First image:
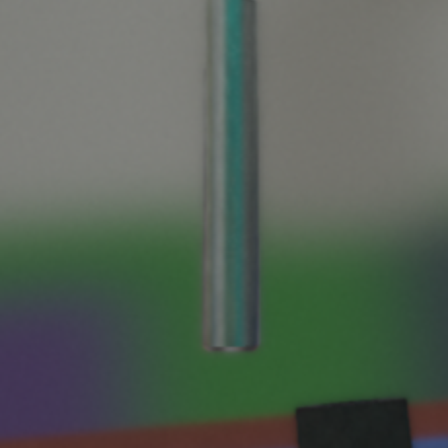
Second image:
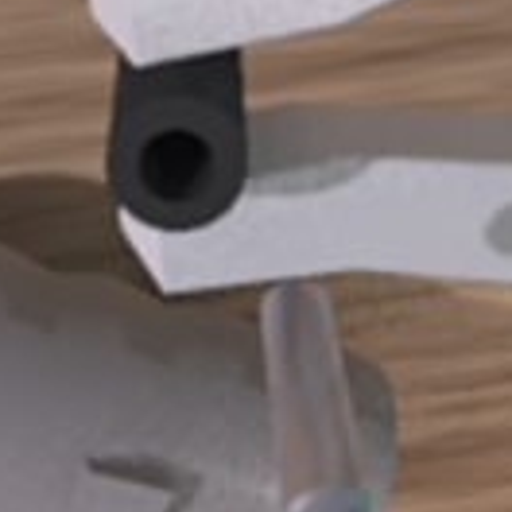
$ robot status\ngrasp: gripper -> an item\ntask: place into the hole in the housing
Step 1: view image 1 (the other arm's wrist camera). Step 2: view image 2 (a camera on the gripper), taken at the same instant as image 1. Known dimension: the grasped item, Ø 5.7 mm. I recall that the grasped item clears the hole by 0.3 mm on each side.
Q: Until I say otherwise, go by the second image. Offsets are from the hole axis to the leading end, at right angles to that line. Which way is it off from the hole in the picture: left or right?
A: Right
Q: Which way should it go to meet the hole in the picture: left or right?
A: Left
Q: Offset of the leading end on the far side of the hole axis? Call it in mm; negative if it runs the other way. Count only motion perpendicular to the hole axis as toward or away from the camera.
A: 10.3
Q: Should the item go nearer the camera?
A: Yes
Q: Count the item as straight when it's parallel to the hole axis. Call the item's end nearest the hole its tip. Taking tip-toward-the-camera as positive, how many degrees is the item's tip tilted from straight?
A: -4 degrees
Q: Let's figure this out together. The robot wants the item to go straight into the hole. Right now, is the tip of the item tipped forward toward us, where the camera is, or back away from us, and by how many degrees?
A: Back away from us, 4 degrees.
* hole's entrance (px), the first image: (350, 401)
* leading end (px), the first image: (231, 352)
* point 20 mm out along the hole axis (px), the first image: (332, 204)
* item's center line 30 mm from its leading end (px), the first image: (231, 46)
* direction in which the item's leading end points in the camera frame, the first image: [0.02, 0.97, -0.24]
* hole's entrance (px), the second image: (176, 166)
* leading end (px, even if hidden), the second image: (295, 309)
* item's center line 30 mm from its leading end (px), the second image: (322, 488)
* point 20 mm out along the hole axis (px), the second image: (172, 276)
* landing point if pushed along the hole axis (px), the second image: (292, 277)
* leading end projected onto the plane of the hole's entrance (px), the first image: (235, 415)
